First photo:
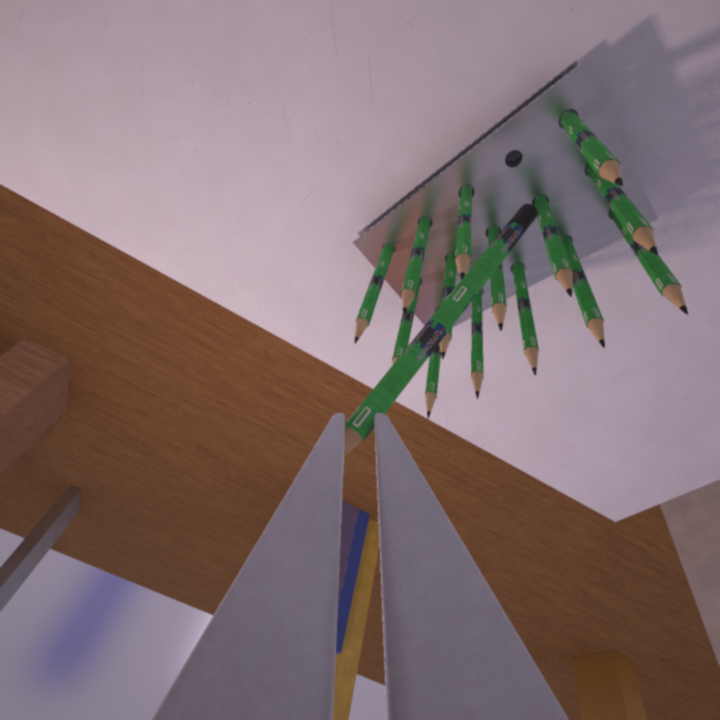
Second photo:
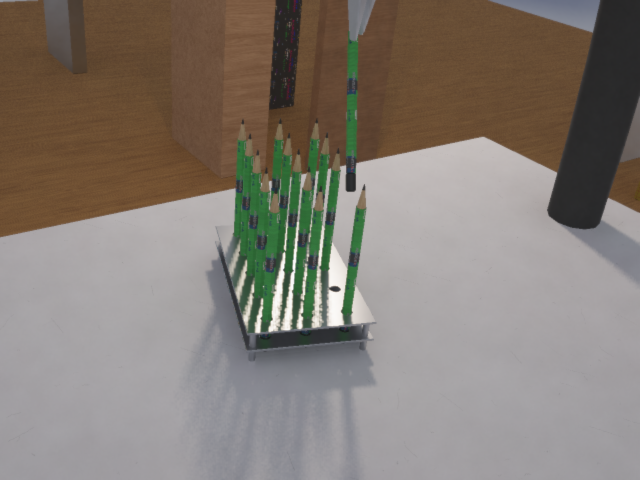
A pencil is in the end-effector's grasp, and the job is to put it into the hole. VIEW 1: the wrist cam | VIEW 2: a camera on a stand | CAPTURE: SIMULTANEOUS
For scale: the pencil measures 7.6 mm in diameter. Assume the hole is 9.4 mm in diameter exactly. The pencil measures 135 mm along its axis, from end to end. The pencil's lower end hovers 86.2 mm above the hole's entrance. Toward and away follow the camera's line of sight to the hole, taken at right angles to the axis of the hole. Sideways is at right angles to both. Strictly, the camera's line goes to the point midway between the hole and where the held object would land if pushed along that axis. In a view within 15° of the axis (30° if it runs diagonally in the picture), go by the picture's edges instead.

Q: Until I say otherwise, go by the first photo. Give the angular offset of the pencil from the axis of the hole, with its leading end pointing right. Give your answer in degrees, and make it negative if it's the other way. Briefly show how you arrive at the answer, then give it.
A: Leading end at (529, 210)
50 mm back along its center line: (467, 289)
If it were straight, that would be at (545, 268)
The difference has a component of 82.0 px left
At about 3.16 px/mm, that's 82.0 / 3.16 = 25.9 mm
Its back end leans asin(25.9 / 50) = 31° that way, so its leading end points right
Answer: 31

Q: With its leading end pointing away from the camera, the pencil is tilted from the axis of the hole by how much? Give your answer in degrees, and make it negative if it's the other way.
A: -4

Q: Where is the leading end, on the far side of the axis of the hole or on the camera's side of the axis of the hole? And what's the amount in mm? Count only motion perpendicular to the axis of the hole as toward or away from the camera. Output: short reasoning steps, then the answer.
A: The first photo: leading end at (529, 210), hole at (513, 158)
The second photo: leading end at (350, 191), hole at (335, 288)
Let g be the gap along the axis, d the offset away from the first photo's camera, and s the offset to the right in the first photo
s ≈ 1.1 mm
In the first photo it looks 20.9 mm out along the axis: 0.27 g + 0.96 d - 0.01 s = 20.9
In the second photo it looks 71.2 mm out along the axis: 0.83 g - 0.05 d - 0.55 s = 71.2
Solving: g = 86.4 mm, d = -2.5 mm
Answer: 2.5 mm to the camera's side

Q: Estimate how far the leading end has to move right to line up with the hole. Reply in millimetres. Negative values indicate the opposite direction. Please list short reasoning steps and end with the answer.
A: Leading end at (529, 210), hole at (513, 158)
Gap along the axis ≈ 86.2 mm
Pushed straight in, it lands at (514, 154)
Its miss has a component of 2.3 px right
Scale that way ≈ 2.0 px/mm
Offset = 2.3 / 2.0 = 1.2 mm
Answer: -1.2
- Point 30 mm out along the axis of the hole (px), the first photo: (517, 175)
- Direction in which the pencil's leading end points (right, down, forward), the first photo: [0.60, -0.70, 0.38]
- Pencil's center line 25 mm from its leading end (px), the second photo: (351, 157)
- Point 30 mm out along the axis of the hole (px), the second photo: (339, 256)
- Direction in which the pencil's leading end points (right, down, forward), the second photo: [-0.02, 1.00, -0.03]
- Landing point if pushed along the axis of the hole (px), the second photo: (337, 289)
